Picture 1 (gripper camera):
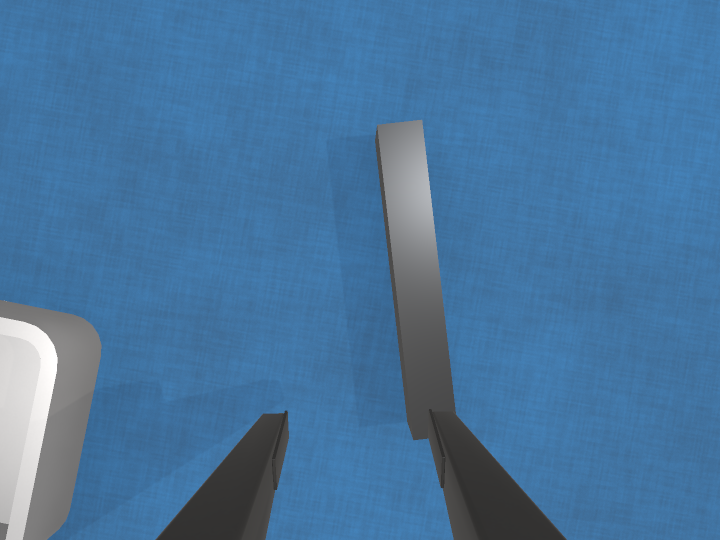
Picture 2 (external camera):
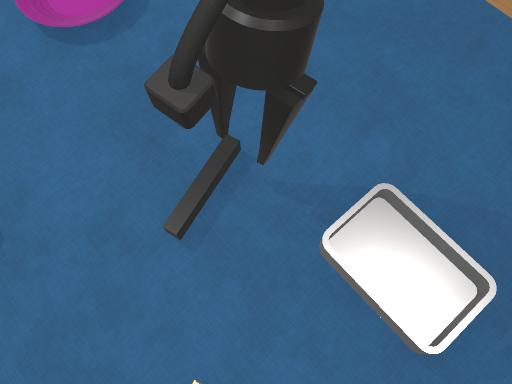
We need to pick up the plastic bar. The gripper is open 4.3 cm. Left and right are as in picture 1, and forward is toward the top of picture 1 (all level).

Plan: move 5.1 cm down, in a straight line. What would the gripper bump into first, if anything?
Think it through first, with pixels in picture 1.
Path of the gripper's tip: (358, 423) to (358, 383)
Height above the table: 6.2 cm to 1.1 cm
After 3.9 cm, a finger hits the plastic bar at (413, 400).
Answer: The plastic bar
